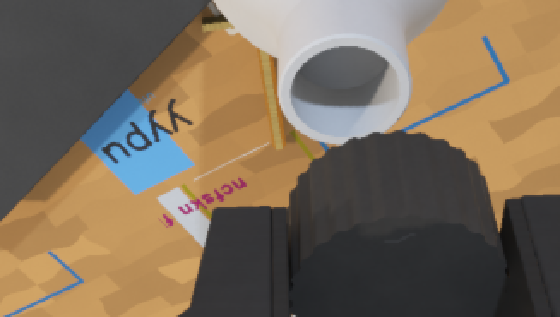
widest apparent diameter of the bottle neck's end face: 134 px
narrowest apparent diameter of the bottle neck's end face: 110 px
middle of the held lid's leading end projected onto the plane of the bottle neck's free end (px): [374, 99]
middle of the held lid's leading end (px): [387, 211]
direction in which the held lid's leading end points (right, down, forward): [-0.01, -0.73, 0.68]
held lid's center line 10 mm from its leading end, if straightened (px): [393, 267]

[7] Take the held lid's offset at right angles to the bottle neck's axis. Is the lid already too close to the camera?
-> No

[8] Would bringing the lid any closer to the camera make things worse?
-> No

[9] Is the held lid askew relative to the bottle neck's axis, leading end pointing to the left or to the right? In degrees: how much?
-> 1° left
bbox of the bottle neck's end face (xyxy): [278, 35, 412, 145]

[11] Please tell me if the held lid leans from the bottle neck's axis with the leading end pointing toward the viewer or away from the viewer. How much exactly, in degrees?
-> 0°

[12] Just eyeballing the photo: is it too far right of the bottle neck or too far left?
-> It's too far right.

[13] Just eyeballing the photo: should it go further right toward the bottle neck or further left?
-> It should go further left.
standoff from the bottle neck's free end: 23.9 mm
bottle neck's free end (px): [345, 93]
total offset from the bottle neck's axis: 4.4 mm
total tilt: 1°
